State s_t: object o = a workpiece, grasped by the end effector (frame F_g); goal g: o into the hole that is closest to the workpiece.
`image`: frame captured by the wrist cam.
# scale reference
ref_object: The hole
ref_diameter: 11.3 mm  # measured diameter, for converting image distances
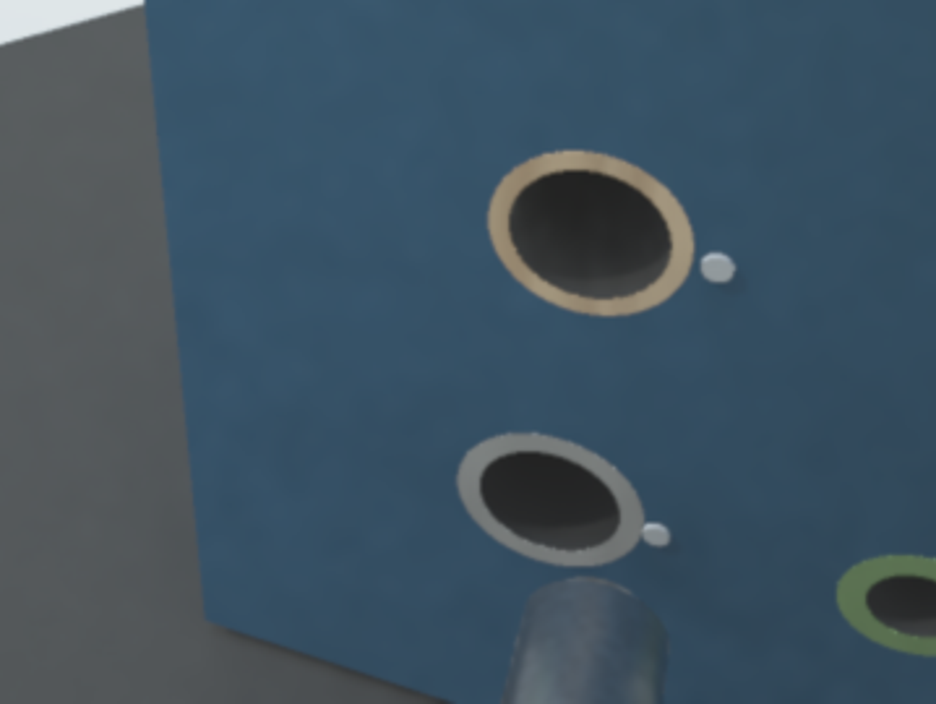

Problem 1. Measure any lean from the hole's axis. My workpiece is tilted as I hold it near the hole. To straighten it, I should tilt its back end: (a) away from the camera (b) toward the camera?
a
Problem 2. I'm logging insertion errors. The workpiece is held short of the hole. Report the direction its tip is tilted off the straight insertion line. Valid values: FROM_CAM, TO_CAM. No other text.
FROM_CAM
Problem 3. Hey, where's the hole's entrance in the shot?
(548, 501)
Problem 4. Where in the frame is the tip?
(599, 612)
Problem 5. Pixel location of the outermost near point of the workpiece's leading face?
(607, 580)
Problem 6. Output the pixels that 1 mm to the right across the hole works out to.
13.0
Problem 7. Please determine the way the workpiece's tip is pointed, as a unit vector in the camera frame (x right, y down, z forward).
[0.29, -0.48, 0.82]
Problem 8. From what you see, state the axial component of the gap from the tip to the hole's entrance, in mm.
7.6
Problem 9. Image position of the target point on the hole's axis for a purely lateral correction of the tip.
(526, 583)
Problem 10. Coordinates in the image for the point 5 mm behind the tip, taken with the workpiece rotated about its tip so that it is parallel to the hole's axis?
(586, 674)
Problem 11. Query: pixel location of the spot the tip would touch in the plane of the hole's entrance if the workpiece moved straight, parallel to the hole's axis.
(616, 528)
